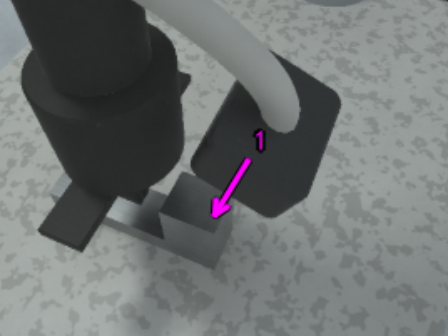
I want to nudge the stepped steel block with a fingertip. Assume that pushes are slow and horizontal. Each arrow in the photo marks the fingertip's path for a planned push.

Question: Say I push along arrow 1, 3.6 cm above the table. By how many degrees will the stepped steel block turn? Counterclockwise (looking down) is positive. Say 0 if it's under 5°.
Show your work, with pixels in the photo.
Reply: The push goes from (248, 160) to (214, 214).
In the photo, it goes mostly down.
The center of mass is at (161, 213). Projected to the push's height, it's at (157, 199).
The push's line passes right of the center of mass.
Pushing down, right of the center of mass, turns it clockwise.
Answer: -19
